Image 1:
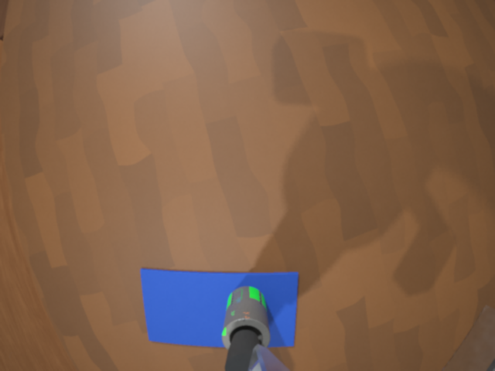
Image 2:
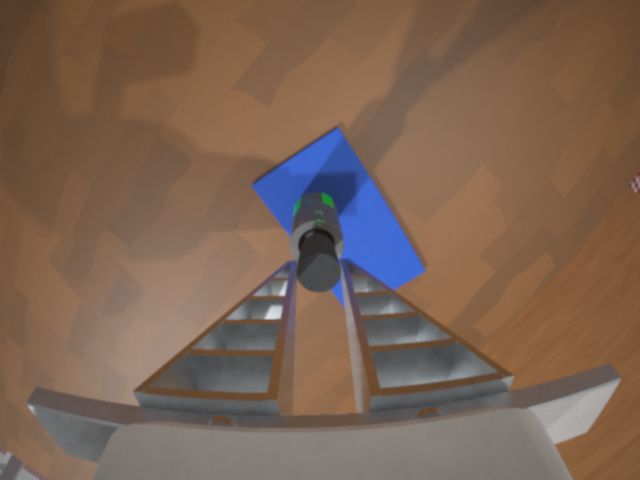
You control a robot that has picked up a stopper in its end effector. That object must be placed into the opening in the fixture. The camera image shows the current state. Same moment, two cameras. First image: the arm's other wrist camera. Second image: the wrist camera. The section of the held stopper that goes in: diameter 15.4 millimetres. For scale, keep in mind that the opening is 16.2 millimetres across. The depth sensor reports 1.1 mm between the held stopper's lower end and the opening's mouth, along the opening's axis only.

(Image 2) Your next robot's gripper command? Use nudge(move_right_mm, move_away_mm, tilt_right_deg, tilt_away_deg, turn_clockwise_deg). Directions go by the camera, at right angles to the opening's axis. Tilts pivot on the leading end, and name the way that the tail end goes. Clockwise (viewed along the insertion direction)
nudge(-0.2, -0.1, 0, 0, 0)
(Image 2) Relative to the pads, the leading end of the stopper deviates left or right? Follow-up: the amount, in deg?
0°
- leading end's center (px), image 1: x=245, y=340
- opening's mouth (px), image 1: x=246, y=339
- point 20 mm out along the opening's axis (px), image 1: x=245, y=363
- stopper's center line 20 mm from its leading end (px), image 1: x=245, y=365
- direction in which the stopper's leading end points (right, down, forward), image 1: [0.01, -0.01, 1.00]
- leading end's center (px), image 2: x=317, y=247
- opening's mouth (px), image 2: x=316, y=245
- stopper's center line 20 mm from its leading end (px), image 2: x=318, y=270
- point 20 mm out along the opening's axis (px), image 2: x=317, y=268
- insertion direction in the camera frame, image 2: [-0.02, -0.40, 0.91]
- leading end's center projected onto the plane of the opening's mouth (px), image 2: x=317, y=246
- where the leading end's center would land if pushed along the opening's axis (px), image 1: x=245, y=339
